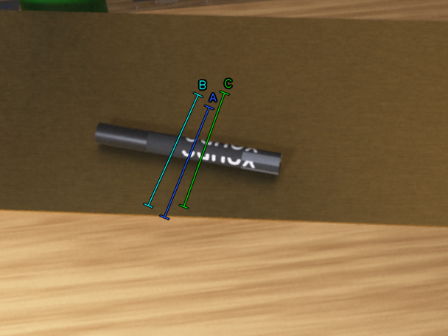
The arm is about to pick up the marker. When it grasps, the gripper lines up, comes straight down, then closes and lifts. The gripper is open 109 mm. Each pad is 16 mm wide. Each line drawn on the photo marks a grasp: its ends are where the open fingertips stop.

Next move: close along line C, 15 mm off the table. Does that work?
No.
